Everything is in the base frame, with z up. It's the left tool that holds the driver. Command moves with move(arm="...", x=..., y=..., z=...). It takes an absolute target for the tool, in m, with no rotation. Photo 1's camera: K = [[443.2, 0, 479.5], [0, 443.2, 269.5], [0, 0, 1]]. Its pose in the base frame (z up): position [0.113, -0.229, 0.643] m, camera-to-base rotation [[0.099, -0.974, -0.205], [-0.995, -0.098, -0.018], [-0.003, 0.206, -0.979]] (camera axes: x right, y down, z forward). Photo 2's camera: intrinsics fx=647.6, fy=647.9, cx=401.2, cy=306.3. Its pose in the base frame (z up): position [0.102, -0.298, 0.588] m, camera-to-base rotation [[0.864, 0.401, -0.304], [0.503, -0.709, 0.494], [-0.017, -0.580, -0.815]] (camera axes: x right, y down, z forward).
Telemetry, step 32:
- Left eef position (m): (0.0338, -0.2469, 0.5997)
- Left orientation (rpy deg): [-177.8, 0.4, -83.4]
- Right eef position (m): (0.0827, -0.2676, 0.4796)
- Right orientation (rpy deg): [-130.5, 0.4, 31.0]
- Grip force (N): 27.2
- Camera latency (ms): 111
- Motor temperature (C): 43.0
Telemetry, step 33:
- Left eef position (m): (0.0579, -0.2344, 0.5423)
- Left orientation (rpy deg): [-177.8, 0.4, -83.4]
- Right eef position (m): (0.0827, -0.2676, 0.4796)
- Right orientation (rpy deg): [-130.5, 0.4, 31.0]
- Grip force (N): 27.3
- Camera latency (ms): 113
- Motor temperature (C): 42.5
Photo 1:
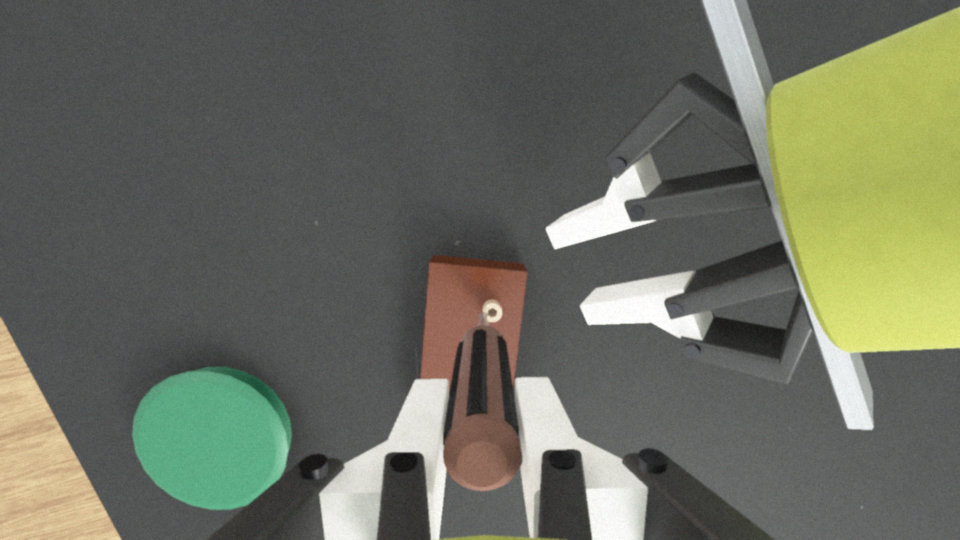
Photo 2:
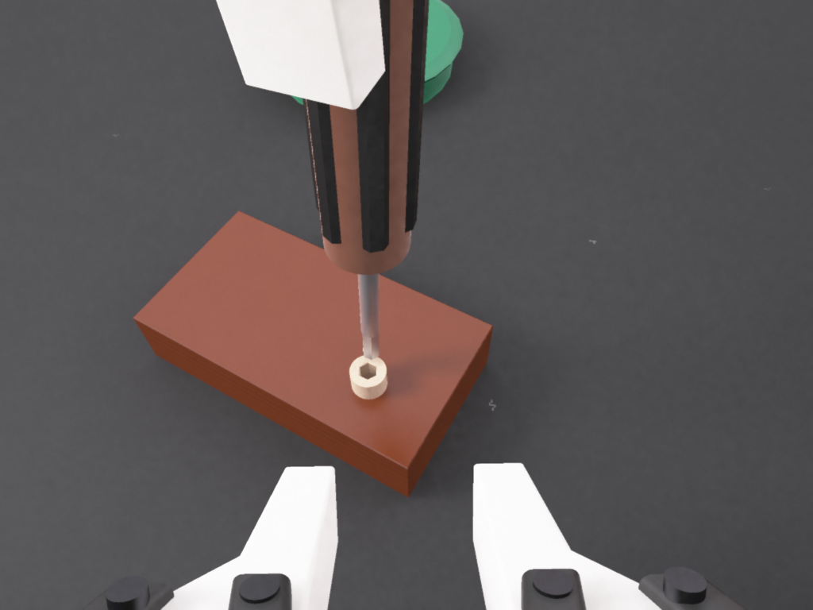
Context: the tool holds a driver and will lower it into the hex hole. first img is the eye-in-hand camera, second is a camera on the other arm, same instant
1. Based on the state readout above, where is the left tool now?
(0.0579, -0.2344, 0.5423)
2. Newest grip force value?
27.3 N
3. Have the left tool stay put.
move(arm="left", x=0.0579, y=-0.2344, z=0.5423)
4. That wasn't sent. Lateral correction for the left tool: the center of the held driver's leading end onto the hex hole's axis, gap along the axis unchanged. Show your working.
Now at (0.0579, -0.2344, 0.5423)
Move by (0.0013, -0.0037, 0.0000)
x: 0.0579 + 0.0013 = 0.0592
y: -0.2344 - 0.0037 = -0.2381
z: 0.5423 + 0.0000 = 0.5423
=> move(arm="left", x=0.0592, y=-0.2381, z=0.5423)
